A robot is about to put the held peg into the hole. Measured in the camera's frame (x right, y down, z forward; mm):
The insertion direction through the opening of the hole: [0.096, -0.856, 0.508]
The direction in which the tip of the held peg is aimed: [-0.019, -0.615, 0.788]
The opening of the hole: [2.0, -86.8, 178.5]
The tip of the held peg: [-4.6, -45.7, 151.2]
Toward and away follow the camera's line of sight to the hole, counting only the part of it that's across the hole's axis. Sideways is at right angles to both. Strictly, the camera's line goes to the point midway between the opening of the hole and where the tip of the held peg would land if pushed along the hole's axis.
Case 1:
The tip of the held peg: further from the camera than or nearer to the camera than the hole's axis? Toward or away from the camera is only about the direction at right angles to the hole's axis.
Nearer

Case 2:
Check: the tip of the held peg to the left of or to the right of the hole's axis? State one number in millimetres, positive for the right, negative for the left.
-2.2

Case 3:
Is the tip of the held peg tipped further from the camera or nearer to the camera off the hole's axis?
Further

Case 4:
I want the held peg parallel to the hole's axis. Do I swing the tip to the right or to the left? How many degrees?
Right, 3.3 deg
